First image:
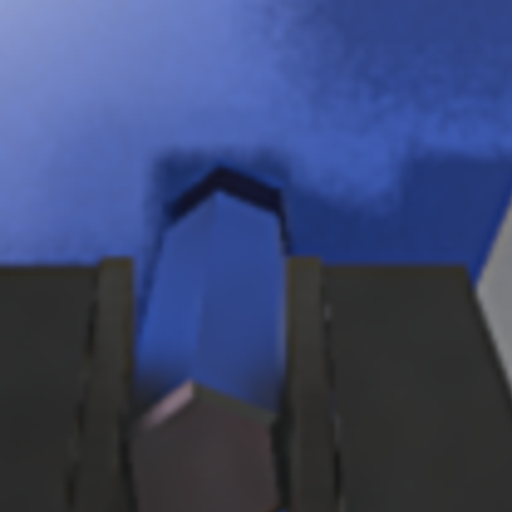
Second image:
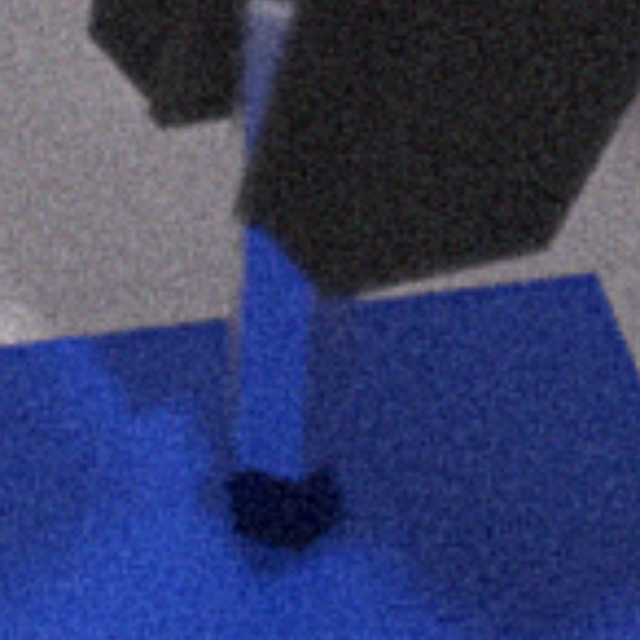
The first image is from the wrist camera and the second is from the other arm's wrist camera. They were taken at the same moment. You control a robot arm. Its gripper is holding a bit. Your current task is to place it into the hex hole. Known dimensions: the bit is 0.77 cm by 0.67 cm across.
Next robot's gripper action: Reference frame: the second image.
It's lined up and straight, so push it straight in.
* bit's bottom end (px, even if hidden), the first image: (226, 254)
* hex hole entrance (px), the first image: (229, 229)
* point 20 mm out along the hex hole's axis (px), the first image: (220, 319)
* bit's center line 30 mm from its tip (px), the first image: (209, 421)
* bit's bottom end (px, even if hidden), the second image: (286, 435)
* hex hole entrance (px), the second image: (283, 496)
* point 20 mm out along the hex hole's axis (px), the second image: (293, 287)
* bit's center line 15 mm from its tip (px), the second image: (293, 271)
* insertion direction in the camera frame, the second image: [0.02, 0.74, 0.67]
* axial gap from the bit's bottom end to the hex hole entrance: 0.63 cm
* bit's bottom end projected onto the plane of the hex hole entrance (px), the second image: (283, 496)
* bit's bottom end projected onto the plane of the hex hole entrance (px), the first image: (229, 229)
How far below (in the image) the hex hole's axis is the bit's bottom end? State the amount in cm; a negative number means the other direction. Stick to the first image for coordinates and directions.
0.00
